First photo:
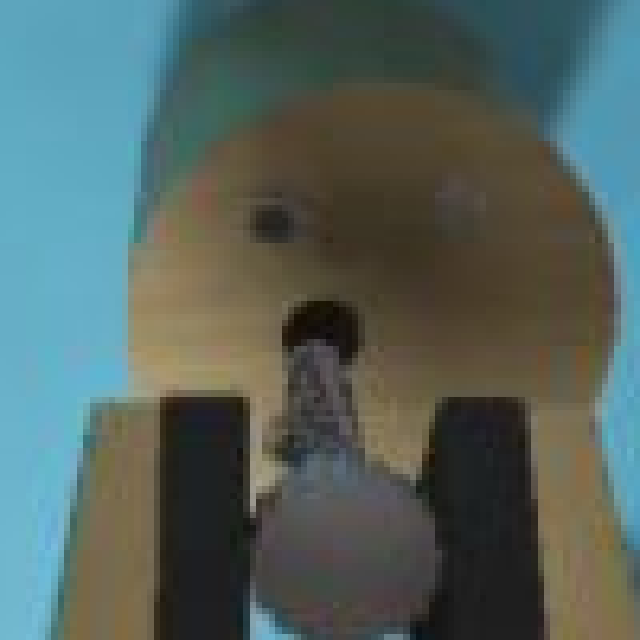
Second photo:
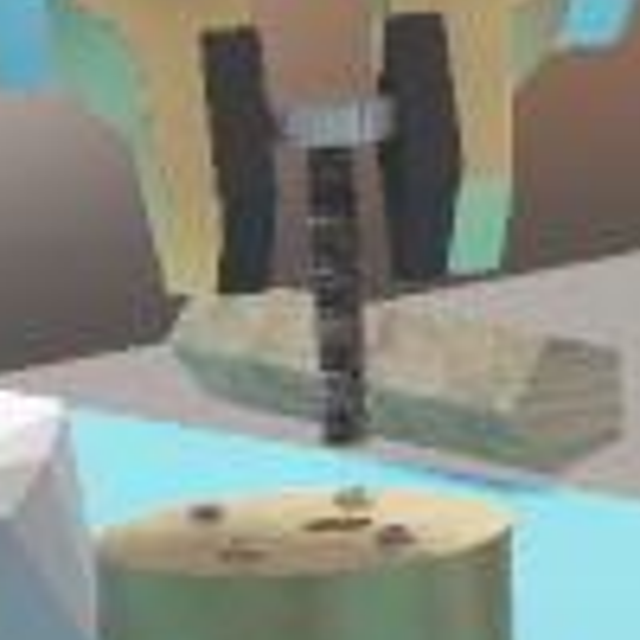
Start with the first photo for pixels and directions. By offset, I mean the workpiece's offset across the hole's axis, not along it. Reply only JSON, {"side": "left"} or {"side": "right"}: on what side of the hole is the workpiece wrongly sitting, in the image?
{"side": "left"}
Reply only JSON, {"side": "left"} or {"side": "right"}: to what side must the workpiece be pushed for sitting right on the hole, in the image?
{"side": "right"}
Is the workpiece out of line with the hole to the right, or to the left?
left
